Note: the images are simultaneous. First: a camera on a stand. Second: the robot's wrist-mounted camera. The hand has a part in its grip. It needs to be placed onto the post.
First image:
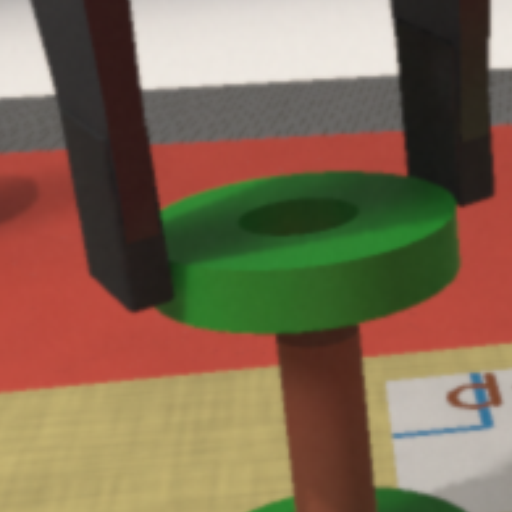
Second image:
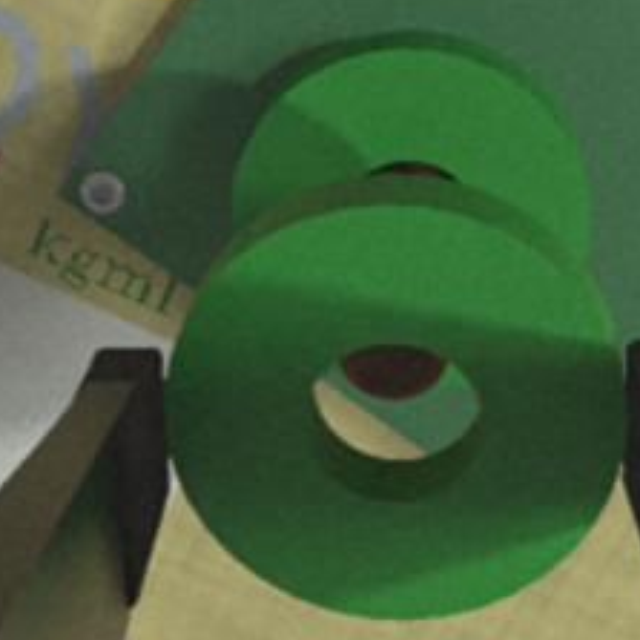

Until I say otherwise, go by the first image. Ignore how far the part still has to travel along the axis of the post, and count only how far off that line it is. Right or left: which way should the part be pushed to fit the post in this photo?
It should be pushed to the right.

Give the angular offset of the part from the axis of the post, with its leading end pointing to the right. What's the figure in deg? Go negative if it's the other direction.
0
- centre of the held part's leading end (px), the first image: (305, 276)
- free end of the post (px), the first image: (316, 320)
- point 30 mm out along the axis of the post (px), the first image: (299, 153)
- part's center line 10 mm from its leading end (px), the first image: (299, 220)
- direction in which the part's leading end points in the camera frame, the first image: [0.07, 0.94, 0.33]
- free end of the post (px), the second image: (391, 354)
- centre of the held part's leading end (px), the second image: (398, 384)
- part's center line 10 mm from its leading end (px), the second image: (393, 421)
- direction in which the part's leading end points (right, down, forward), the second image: [0.06, -0.43, 0.90]
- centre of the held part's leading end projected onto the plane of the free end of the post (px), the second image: (402, 354)
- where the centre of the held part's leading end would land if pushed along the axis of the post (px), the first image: (309, 322)
